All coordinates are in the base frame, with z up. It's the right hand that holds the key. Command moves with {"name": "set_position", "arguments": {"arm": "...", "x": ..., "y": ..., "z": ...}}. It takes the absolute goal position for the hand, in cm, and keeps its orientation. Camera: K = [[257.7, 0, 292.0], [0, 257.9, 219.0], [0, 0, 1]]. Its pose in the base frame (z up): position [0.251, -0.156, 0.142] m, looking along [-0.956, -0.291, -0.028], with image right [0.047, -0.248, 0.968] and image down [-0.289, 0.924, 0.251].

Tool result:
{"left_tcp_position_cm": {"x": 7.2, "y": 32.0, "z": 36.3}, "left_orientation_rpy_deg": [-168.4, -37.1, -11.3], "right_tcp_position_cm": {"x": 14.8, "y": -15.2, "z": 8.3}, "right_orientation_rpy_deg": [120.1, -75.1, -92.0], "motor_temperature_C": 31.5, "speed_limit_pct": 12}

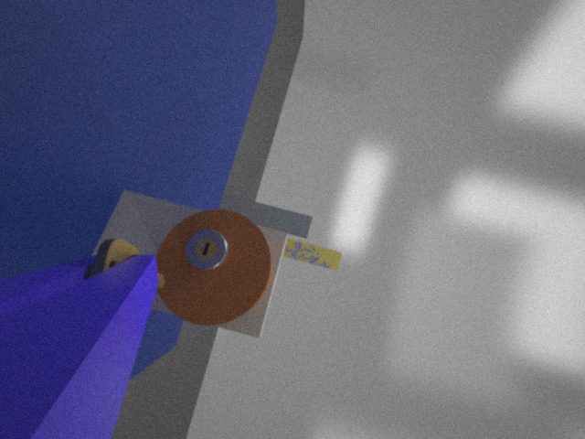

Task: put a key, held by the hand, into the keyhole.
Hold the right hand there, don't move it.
{"name": "set_position", "arguments": {"arm": "right", "x": 14.8, "y": -15.2, "z": 8.3}}
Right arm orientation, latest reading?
[120.1, -75.1, -92.0]
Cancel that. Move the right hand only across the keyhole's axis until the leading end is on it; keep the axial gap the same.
{"name": "set_position", "arguments": {"arm": "right", "x": 14.8, "y": -17.6, "z": 8.8}}
